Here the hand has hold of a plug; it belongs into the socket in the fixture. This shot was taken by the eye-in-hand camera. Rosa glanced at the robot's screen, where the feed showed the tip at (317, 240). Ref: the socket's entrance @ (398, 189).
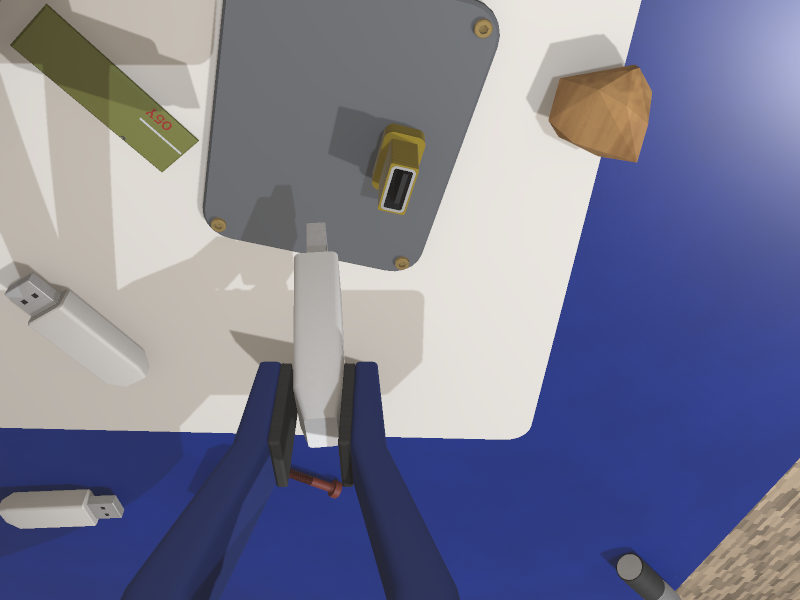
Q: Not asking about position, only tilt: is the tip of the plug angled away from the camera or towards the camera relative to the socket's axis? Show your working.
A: If it were straight, the plug would be seen about 37° from end-on
It's seen about 44° from end-on
Its rear end leans 44 - 37 = 7° away from the camera, so its tip points towards the camera
Final answer: Towards
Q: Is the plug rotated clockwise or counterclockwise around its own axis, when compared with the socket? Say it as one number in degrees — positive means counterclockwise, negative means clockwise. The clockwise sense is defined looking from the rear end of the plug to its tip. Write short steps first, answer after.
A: Across its tip, its midline runs from (308, 241) to (327, 239)
Matched to the socket, that would run from (308, 239) to (326, 241)
So it's rolled about 15° counterclockwise
Final answer: 15
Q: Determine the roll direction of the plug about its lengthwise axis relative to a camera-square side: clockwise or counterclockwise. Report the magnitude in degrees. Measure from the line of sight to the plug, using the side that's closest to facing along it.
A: Counterclockwise, 4°
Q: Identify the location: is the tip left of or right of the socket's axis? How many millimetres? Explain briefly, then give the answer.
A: Tip at (317, 240), socket at (398, 189)
Gap along the axis ≈ 23.9 mm
Pushed straight in, it lands at (325, 186)
Its miss has a component of 72.6 px left
Scale that way ≈ 3.74 px/mm
Offset = 72.6 / 3.74 = 19.4 mm
Final answer: Left, 19.4 mm
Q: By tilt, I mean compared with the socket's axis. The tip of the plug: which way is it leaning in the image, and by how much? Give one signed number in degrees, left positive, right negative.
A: 6°
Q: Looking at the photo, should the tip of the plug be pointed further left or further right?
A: It should be pointed further right.
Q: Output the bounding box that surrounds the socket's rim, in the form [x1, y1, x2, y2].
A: [383, 168, 413, 210]
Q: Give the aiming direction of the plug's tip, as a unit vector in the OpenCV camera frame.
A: [-0.09, -0.75, 0.66]
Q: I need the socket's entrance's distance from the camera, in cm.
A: 19.2 cm
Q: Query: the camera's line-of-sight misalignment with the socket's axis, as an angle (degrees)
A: 33°
